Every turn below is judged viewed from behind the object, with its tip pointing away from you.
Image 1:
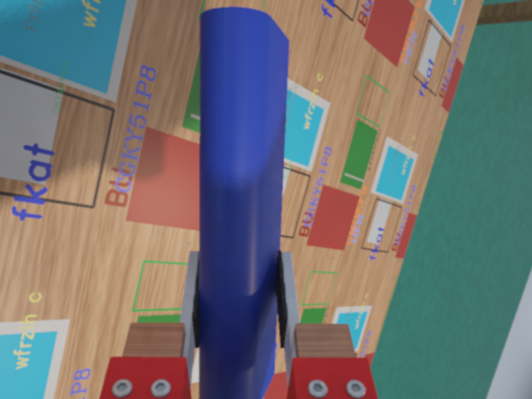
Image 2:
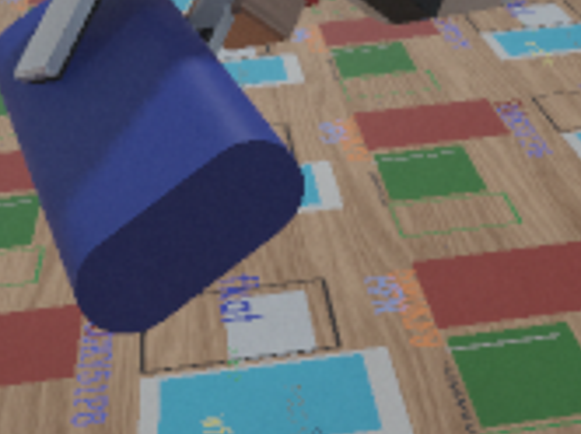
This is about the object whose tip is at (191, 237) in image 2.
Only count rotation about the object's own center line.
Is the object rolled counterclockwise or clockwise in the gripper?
counterclockwise
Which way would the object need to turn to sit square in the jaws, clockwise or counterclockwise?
clockwise
